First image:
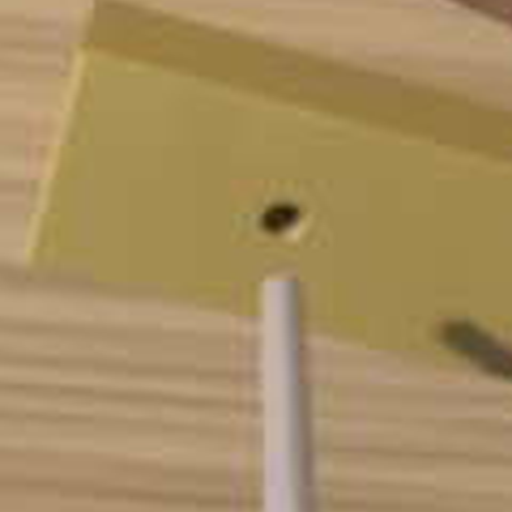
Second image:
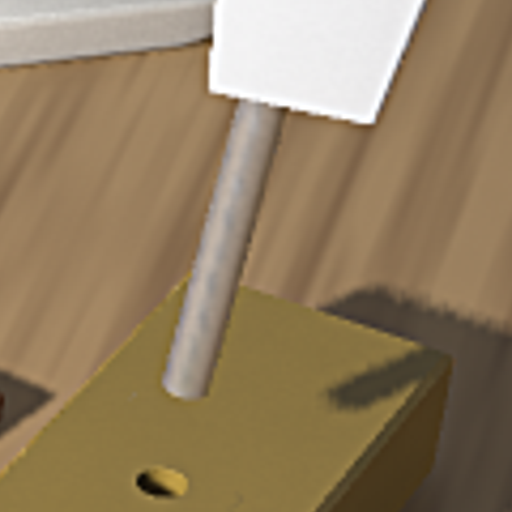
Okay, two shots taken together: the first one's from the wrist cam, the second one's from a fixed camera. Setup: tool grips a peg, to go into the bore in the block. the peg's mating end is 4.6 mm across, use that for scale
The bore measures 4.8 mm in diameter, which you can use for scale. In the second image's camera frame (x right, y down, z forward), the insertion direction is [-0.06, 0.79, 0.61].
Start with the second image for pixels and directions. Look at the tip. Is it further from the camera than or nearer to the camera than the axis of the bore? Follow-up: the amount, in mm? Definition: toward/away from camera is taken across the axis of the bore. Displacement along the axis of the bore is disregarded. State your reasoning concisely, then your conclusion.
The second image: tip at (185, 388), bore at (162, 482)
The first image: tip at (283, 288), bore at (283, 221)
Let g be the gap along the axis, d the offset away from the second image's camera, and s the offset to the right in the second image
s ≈ 0.8 mm
In the second image it looks 9.2 mm out along the axis: 0.83 g + 0.55 d = 9.2
In the first image it looks 0.0 mm across the axis (right is positive): 1.0 d + 0.03 s = 0.0
Solving: g = 11.1 mm, d = 0.0 mm
=> 0.0 mm

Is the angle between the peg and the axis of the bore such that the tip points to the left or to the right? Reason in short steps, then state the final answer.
Tip at (185, 388)
20 mm back along its center line: (235, 208)
If it were straight, that would be at (213, 205)
The difference has a component of 21.9 px to the right
At about 10.89 px/mm, that's 21.9 / 10.89 = 2.0 mm
Its rear end leans asin(2.0 / 20) = 6° that way, so its tip points to the left
=> Left
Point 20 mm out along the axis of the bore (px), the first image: (284, 339)
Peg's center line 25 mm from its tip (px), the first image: (290, 490)
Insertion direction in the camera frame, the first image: [-0.02, -0.45, 0.89]
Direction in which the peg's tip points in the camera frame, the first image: [-0.04, -0.54, 0.84]
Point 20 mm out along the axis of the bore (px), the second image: (188, 306)
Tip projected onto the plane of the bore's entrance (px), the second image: (170, 484)
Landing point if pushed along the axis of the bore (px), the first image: (283, 227)

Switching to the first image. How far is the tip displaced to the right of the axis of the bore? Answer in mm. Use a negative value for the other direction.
0.0
